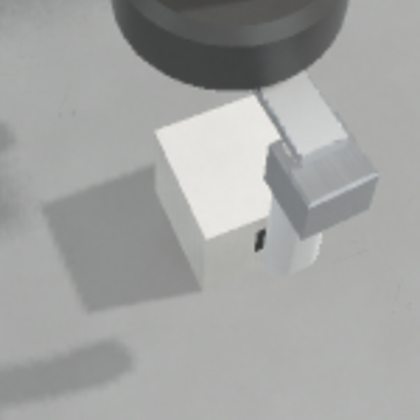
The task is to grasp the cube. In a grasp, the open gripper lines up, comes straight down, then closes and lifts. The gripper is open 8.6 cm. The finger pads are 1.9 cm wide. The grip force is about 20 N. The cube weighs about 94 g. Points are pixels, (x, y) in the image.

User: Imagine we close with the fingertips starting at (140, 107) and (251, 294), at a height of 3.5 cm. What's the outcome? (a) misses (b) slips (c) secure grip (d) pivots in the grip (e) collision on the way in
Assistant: c
